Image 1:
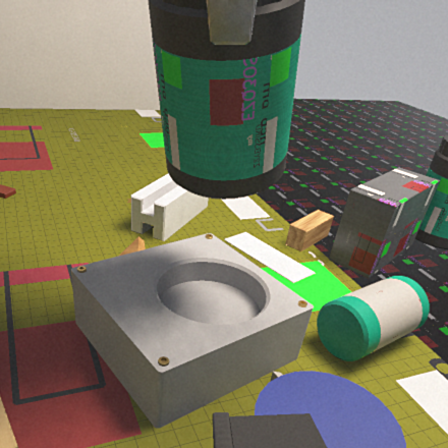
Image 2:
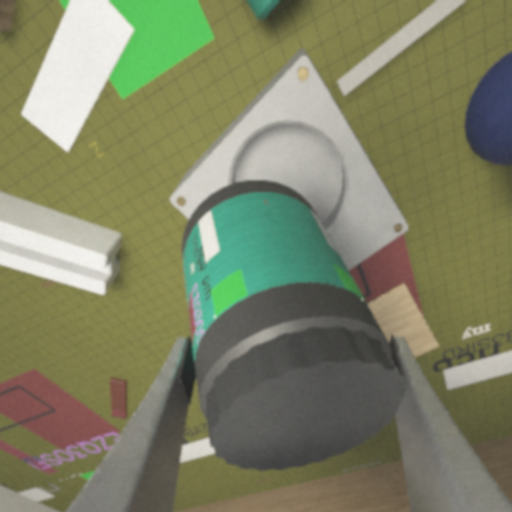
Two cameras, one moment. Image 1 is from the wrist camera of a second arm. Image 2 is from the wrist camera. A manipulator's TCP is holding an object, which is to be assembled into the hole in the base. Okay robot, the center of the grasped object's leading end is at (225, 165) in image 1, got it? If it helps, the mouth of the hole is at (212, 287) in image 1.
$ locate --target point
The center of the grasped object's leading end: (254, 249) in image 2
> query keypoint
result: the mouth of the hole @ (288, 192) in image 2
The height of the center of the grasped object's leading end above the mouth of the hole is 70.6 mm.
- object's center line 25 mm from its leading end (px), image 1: (225, 121)
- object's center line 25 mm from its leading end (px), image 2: (265, 283)
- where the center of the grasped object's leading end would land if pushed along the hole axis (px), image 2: (262, 194)
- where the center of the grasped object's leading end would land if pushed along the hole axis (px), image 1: (211, 273)
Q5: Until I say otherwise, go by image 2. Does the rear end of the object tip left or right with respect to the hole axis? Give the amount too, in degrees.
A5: 15° right
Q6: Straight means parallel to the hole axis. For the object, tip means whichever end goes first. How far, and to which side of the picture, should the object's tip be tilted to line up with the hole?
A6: 15° to the right
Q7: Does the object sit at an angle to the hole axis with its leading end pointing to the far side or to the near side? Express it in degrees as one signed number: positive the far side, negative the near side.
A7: -6
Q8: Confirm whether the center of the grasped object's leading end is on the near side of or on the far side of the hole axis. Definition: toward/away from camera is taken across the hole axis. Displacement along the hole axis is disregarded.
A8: far side
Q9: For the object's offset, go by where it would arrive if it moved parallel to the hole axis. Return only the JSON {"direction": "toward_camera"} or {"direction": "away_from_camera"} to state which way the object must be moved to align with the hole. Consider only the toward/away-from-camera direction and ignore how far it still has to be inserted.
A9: {"direction": "toward_camera"}
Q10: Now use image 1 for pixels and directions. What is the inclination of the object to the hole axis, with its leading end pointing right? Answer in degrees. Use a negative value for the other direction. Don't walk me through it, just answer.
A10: 7
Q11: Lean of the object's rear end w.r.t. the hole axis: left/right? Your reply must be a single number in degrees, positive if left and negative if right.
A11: 7
